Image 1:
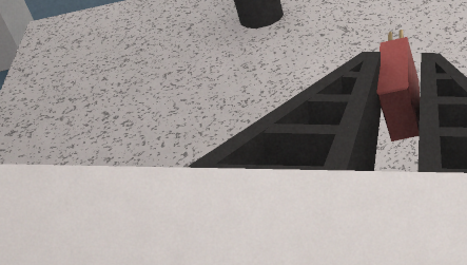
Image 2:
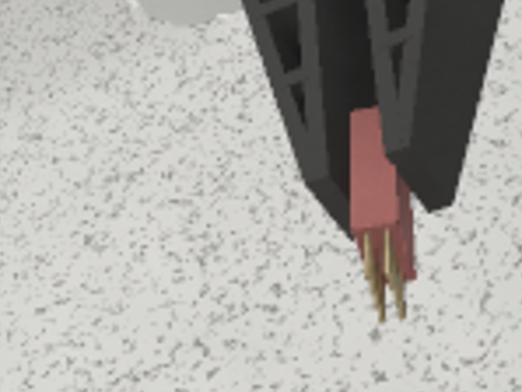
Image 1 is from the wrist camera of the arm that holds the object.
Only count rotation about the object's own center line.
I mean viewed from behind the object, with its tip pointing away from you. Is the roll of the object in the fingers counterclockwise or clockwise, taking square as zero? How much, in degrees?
counterclockwise, 14 deg
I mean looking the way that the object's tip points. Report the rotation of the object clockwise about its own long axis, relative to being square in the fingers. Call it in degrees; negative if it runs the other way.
-14
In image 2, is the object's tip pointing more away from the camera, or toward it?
toward
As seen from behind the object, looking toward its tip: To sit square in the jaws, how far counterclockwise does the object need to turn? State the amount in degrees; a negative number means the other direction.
-14
